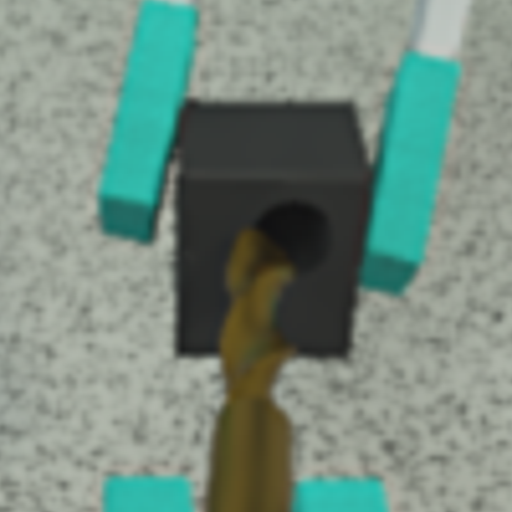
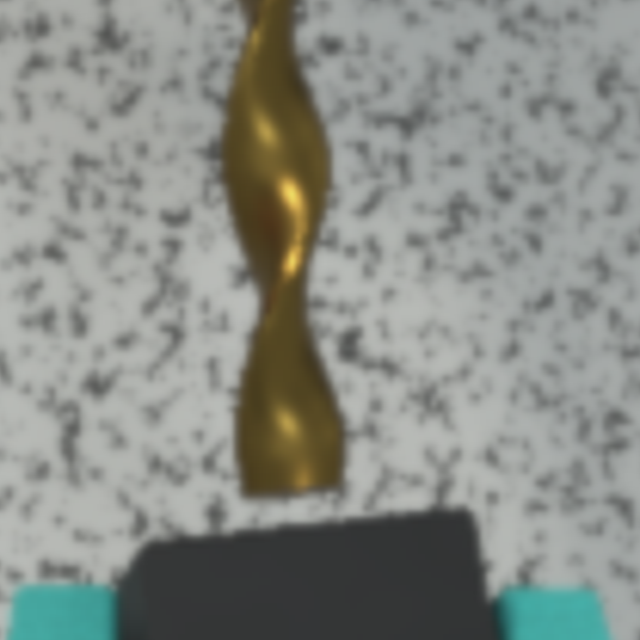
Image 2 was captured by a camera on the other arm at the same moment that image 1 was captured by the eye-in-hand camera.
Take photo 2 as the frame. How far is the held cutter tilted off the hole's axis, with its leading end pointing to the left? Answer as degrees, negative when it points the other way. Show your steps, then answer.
Leading end at [292, 493]
30 mm back along its center line: [274, 114]
If it were straight, that would be at [236, 127]
The difference has a component of 39.3 px to the right
At about 12.72 px/mm, that's 39.3 / 12.72 = 3.1 mm
Its tail end leans asin(3.1 / 30) = 6° that way, so its leading end points to the left
So: 6

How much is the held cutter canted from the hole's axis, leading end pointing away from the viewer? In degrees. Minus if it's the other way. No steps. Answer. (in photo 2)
3

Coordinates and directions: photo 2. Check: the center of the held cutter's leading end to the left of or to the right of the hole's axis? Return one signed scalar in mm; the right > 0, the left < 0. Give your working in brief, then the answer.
Leading end at [292, 493], hole at [249, 551]
Gap along the axis ≈ 4.1 mm
Pushed straight in, it lands at [300, 545]
Its miss has a component of 51.0 px to the right
Scale that way ≈ 13.08 px/mm
Offset = 51.0 / 13.08 = 3.9 mm
So: 3.9
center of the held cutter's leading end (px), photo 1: [263, 253]
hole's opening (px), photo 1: [291, 239]
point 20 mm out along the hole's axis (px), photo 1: [303, 316]
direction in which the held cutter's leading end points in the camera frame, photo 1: [0.08, -0.58, 0.81]
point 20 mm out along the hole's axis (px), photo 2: [212, 301]
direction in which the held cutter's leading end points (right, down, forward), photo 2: [0.04, 1.00, -0.08]
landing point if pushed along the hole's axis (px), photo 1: [261, 238]
